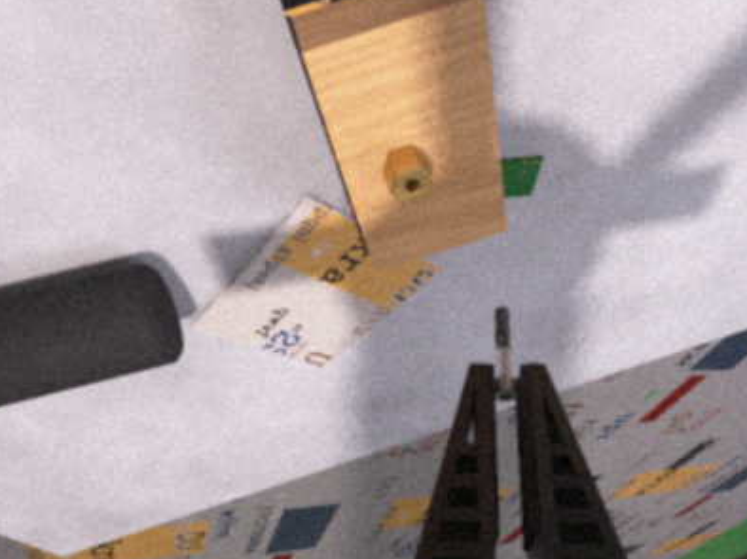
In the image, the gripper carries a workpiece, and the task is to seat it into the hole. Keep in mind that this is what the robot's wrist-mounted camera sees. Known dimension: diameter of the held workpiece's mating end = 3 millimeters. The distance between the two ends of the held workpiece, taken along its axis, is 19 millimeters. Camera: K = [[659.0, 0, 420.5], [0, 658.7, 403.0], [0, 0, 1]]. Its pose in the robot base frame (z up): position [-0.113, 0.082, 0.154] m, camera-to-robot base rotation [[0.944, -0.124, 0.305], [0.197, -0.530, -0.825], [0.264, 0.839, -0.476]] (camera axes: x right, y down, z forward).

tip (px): [501, 310]
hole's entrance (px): [412, 186]
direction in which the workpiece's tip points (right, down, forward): [0.03, -0.87, 0.49]
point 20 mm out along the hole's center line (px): [434, 241]
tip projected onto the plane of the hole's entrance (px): [440, 174]
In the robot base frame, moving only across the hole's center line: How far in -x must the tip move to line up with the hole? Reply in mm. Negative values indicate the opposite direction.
+6
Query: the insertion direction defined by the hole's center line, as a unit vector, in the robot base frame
[0.04, -0.11, -0.99]
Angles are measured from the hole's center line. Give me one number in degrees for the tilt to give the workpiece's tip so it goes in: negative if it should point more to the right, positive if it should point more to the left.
+17°
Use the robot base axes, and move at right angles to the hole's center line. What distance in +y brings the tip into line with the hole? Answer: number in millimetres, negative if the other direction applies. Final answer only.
-3
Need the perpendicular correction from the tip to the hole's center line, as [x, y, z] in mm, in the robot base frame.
[-6.2, -3.3, 0.1]
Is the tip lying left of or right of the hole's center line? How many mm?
7 mm right
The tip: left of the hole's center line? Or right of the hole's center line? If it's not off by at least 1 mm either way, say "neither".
right
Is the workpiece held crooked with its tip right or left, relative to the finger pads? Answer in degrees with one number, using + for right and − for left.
0
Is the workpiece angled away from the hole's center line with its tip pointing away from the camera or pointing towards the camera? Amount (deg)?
2 degrees towards
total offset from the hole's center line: 7 mm
